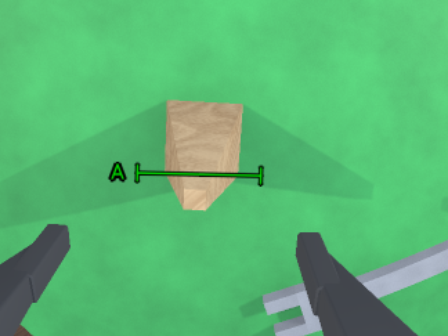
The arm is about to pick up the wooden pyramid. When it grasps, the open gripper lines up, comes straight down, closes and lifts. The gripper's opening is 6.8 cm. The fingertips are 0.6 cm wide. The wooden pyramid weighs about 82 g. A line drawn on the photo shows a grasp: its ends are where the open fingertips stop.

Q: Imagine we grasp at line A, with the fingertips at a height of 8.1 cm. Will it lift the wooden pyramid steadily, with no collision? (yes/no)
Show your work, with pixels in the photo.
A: Open fingertips: [137, 172] and [260, 175]
Way in: clear.
The fingers overlap it by 3.3 cm from their tips.
Width at the pads: 2.2 cm
Once gripped, the pads press on it about 10° from head-on.
Weight: about 82 g
Center of mass: [201, 152], 0.2 cm horizontally from the middle of where it's gripped
The pads can hold that.
Answer: yes
